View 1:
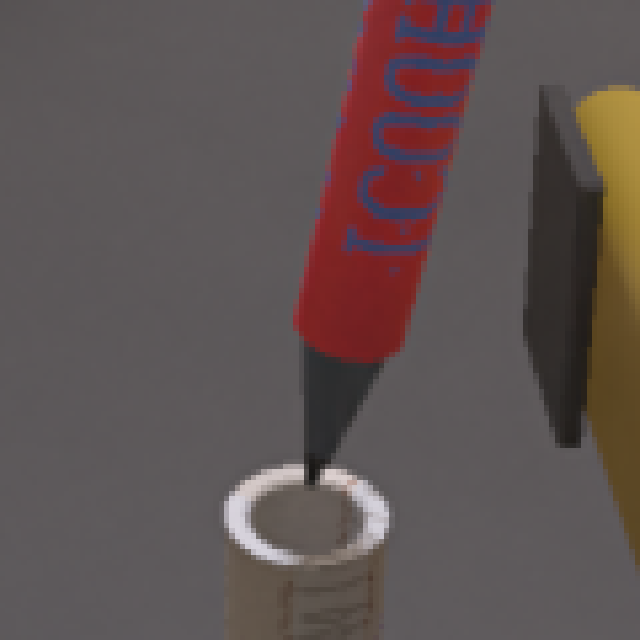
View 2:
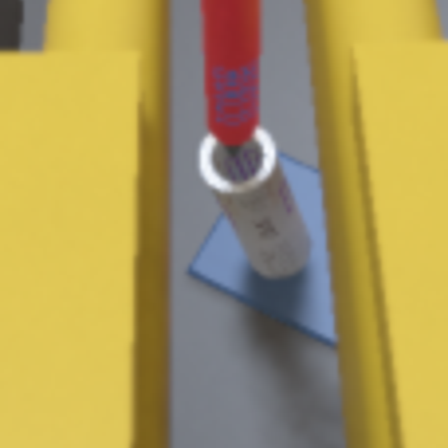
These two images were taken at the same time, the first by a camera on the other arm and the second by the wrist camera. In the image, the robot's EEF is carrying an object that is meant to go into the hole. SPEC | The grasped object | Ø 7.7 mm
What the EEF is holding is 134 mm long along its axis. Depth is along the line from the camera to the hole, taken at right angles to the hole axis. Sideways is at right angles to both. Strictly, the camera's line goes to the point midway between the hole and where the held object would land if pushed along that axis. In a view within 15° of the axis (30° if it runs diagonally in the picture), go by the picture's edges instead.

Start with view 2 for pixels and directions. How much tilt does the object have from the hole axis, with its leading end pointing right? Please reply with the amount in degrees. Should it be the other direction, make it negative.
-9
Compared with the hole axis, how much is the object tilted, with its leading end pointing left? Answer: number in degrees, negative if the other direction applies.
9
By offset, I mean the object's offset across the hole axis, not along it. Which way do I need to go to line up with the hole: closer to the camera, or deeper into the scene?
Deeper into the scene.
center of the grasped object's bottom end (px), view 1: (310, 485)
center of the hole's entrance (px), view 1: (307, 514)
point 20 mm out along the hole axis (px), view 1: (317, 278)
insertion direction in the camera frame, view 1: [-0.02, 0.84, 0.54]
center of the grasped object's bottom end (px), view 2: (233, 155)
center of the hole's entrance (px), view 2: (236, 156)
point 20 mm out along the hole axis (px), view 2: (213, 106)
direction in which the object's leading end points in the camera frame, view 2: [-0.02, 0.54, 0.84]
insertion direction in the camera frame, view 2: [0.15, 0.53, 0.84]
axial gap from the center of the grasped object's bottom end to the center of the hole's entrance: 3.5 mm
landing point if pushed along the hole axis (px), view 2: (237, 163)
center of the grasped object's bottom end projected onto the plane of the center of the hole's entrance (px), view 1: (308, 524)
